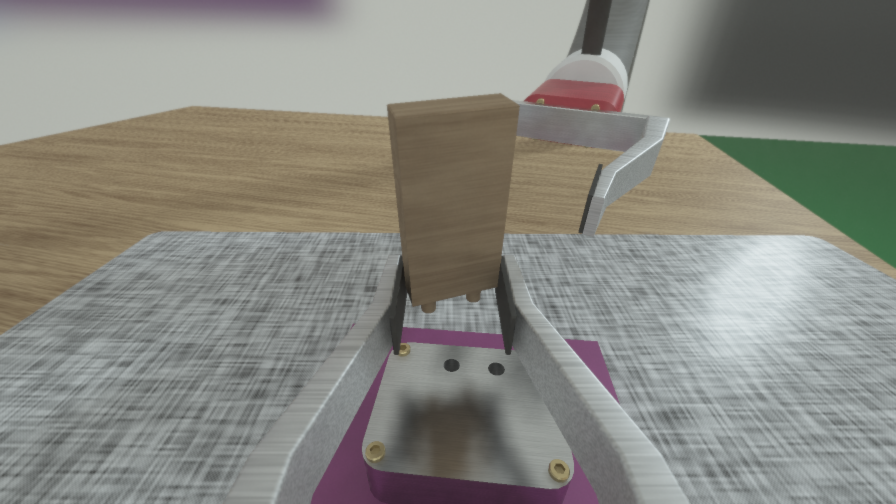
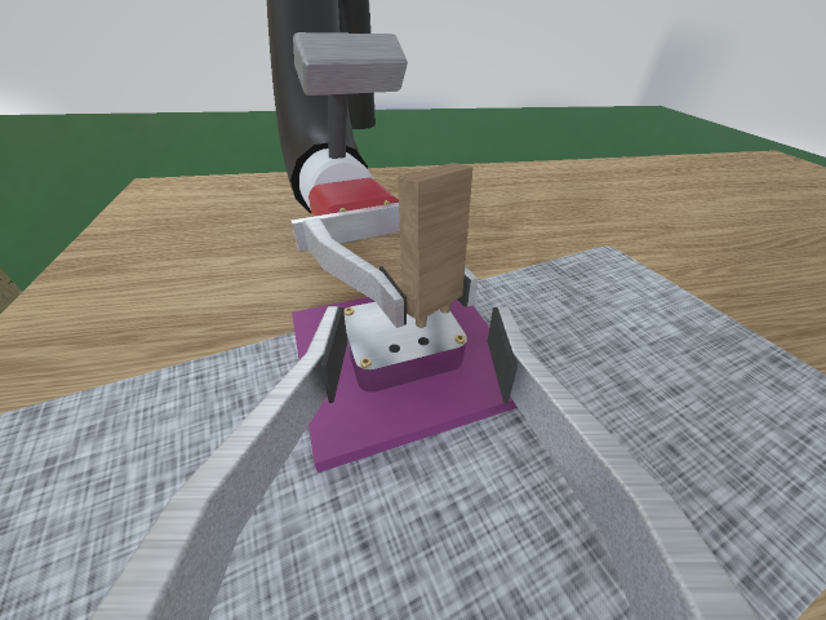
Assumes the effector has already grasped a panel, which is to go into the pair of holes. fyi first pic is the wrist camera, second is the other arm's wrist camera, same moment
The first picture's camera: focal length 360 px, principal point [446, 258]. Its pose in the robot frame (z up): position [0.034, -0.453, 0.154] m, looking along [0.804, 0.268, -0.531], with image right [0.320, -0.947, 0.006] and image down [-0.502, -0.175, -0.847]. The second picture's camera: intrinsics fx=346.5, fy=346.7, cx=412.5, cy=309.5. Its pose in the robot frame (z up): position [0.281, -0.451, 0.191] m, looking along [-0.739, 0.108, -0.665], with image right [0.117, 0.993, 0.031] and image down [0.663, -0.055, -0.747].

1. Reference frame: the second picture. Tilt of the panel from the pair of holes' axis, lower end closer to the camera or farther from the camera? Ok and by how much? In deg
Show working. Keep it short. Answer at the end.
Lower end at [433, 317]
50 mm back along its center line: [435, 232]
If it were straight, that would be at [441, 238]
The difference has a component of 6.2 px farther from the camera
At about 1.07 px/mm, that's 6.2 / 1.07 = 5.8 mm
Its upper end leans asin(5.8 / 50) = 7° that way, so its lower end points closer to the camera
Final answer: Closer, 7°

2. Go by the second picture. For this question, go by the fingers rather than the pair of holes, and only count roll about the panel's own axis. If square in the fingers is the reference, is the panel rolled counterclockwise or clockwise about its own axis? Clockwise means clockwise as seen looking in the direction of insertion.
Counterclockwise

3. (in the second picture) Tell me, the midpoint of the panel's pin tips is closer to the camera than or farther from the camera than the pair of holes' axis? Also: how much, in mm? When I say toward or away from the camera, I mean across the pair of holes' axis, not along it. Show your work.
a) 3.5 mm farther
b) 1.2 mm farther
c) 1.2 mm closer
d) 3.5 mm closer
The second picture: lower end at [433, 317], pair of holes at [409, 344]
The first picture: lower end at [451, 303], pair of holes at [473, 367]
Let g be the gap along the axis, d the offset away from the second picture's camera, and s the offset to the right in the second picture
s ≈ 13.2 mm
In the second picture it looks 15.3 mm out along the axis: 0.68 g + 0.74 d - 0.03 s = 15.3
In the first picture it looks 23.8 mm out along the axis: 0.66 g - 0.69 d + 0.28 s = 23.8
Solving: g = 26.8 mm, d = -3.5 mm
Final answer: d

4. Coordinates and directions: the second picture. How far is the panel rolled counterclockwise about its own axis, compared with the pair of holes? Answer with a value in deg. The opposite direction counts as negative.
+23

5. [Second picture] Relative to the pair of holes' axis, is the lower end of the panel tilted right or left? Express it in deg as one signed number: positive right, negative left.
+3
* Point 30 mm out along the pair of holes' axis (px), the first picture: [477, 313]
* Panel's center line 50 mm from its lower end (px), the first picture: [452, 195]
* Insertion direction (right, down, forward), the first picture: [-0.01, 0.85, 0.53]
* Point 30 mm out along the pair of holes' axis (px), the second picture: [410, 308]
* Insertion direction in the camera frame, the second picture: [-0.03, 0.75, 0.66]
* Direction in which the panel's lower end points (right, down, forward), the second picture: [0.02, 0.82, 0.57]
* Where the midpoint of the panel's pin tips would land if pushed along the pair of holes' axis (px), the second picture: [430, 350]
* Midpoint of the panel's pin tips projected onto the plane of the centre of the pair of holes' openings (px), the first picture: [450, 350]

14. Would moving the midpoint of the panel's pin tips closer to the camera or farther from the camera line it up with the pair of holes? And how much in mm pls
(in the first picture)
Closer, 8.6 mm

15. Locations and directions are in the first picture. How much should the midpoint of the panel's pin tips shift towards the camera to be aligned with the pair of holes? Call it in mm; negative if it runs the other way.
+8.6
